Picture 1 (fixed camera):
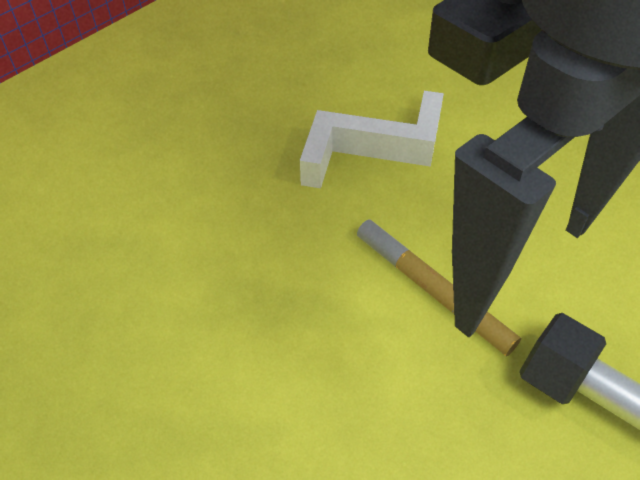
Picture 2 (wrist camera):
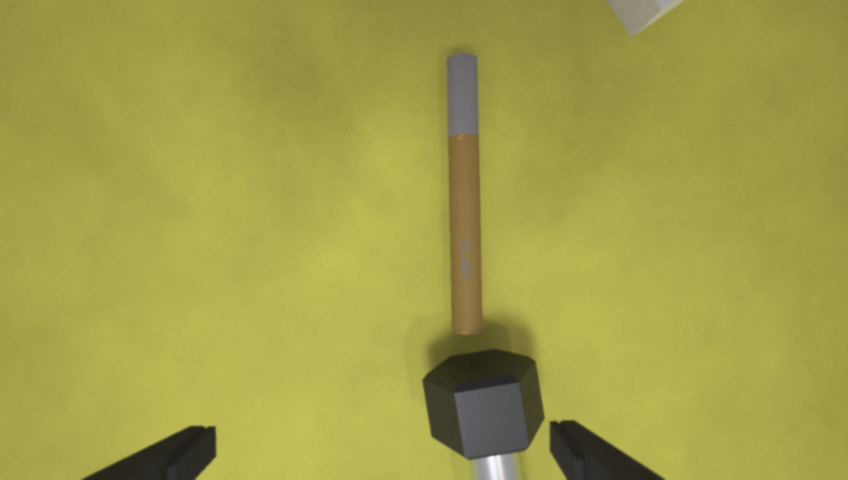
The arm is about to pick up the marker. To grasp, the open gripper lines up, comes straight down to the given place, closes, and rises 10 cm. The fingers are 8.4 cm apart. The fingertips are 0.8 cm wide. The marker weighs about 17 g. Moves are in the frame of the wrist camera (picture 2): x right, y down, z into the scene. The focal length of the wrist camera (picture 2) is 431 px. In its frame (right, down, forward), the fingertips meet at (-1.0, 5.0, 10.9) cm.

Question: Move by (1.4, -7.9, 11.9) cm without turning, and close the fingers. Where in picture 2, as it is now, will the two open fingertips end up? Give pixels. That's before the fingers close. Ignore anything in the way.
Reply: (352, 187) and (510, 185)

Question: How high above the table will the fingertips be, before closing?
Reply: 0.2 cm

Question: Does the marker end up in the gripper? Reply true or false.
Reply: true

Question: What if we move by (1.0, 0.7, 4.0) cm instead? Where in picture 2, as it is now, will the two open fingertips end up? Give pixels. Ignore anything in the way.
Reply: (301, 407) and (544, 404)

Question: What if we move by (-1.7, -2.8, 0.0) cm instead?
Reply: (150, 328) and (482, 324)
